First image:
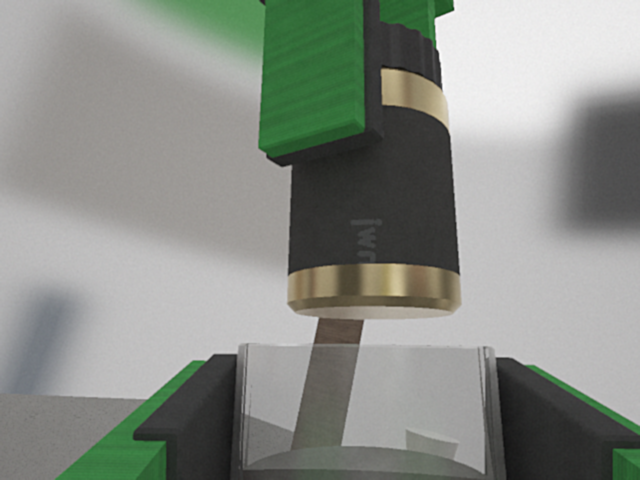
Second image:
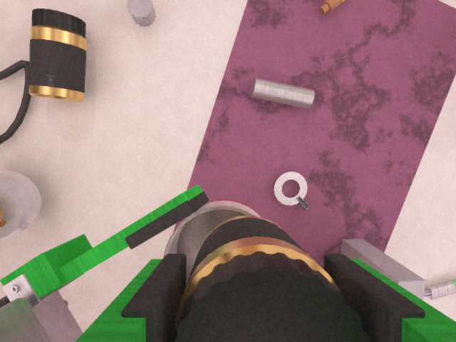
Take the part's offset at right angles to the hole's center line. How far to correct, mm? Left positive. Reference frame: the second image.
10.4 mm
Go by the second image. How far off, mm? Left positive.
-10.4 mm
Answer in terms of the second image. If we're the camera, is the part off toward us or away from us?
toward us
